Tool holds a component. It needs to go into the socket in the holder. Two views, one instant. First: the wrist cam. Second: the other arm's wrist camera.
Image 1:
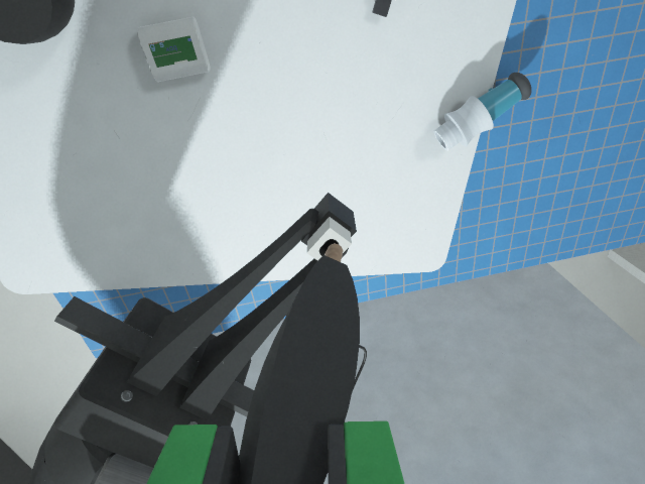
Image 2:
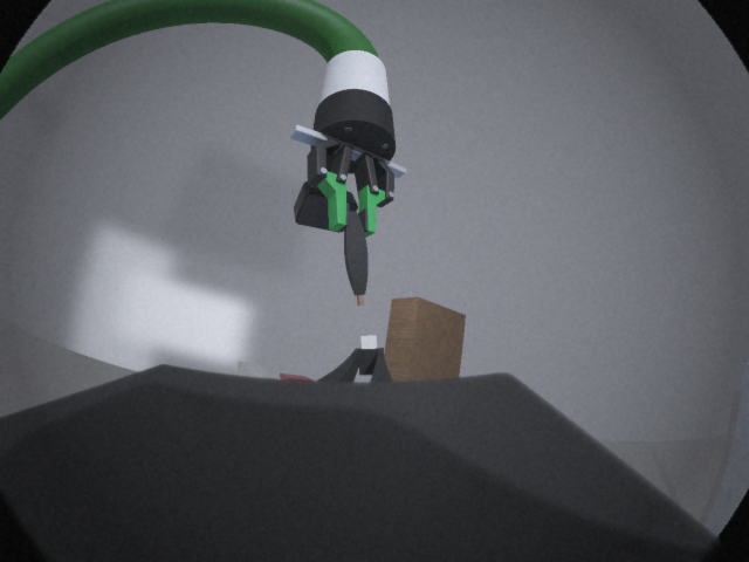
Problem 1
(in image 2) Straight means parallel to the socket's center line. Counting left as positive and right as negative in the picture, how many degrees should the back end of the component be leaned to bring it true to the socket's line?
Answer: -5°

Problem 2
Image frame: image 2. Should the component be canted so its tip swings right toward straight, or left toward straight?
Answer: Left

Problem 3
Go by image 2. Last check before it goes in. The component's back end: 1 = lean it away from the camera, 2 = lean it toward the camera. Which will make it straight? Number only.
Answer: 1

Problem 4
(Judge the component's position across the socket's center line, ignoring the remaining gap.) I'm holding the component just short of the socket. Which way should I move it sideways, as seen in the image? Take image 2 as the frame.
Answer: Right.

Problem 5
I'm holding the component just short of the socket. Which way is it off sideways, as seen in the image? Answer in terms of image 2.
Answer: Left.

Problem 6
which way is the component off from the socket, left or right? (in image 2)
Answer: left

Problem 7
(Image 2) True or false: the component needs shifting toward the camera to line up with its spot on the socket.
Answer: True

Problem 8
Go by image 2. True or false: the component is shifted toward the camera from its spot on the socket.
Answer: False

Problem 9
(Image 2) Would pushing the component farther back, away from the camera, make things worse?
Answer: Yes
